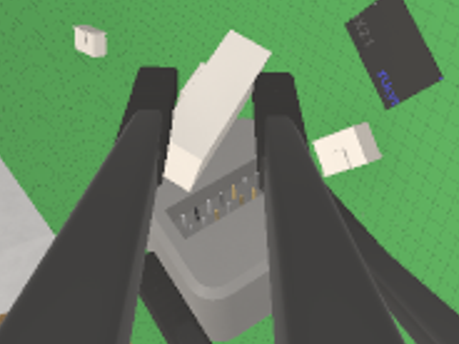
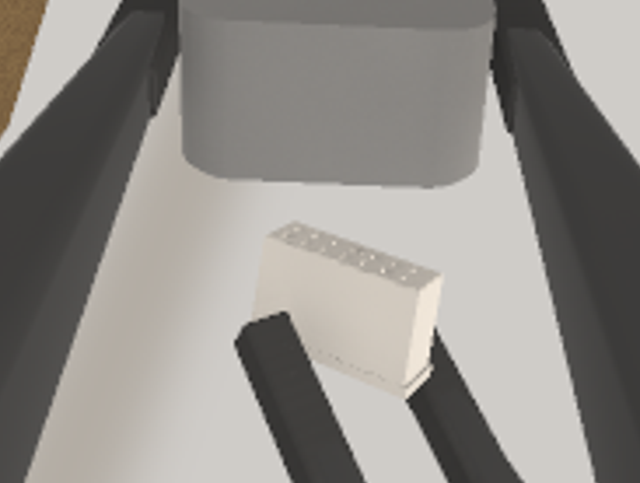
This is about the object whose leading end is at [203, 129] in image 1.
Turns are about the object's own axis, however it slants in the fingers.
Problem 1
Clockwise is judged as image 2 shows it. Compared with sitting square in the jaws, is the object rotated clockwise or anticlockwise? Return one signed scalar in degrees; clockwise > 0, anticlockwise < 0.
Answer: -27
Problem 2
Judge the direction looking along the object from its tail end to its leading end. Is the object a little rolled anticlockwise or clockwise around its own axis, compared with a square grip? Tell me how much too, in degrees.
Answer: 27 deg clockwise
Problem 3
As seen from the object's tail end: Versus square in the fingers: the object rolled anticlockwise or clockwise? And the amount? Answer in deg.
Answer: 27 deg clockwise
